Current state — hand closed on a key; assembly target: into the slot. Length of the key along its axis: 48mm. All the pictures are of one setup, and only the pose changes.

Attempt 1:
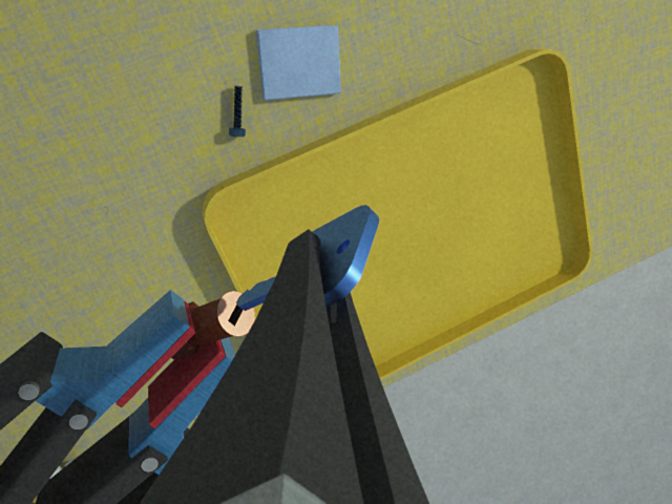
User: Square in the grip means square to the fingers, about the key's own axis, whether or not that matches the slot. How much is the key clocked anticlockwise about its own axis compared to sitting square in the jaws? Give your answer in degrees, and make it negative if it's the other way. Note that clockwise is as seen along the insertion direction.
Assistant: 0
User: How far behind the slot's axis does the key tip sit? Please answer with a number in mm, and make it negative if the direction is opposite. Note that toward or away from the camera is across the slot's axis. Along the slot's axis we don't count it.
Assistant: -2.1
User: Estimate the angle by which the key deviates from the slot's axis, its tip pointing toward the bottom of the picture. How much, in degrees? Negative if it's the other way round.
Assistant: +4
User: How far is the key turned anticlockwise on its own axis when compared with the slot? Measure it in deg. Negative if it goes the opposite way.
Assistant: 0

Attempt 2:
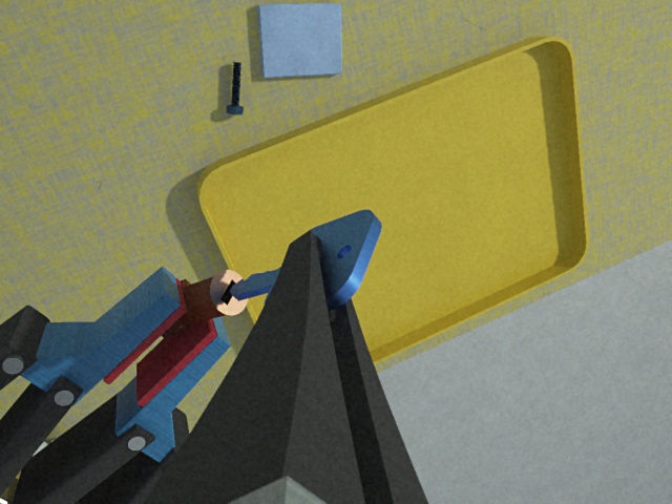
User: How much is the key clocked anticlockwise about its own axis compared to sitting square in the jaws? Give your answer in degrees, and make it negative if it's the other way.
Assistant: 0
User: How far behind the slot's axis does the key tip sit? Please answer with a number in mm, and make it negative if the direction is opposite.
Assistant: 0.0
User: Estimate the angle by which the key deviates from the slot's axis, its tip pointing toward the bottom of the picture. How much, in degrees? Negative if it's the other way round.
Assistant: 0
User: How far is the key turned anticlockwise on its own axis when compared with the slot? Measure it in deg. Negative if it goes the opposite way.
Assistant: 0

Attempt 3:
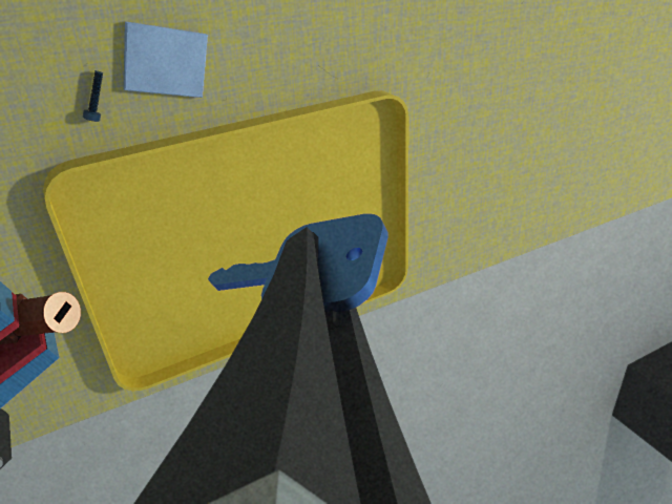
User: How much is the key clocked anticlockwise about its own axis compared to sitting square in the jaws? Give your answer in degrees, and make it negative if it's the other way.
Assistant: +1
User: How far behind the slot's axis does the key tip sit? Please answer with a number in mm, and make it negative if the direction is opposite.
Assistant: -2.2
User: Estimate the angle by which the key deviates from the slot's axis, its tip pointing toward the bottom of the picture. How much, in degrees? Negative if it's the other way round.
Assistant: 0
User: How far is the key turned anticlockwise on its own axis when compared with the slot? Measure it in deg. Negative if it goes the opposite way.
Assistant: 0
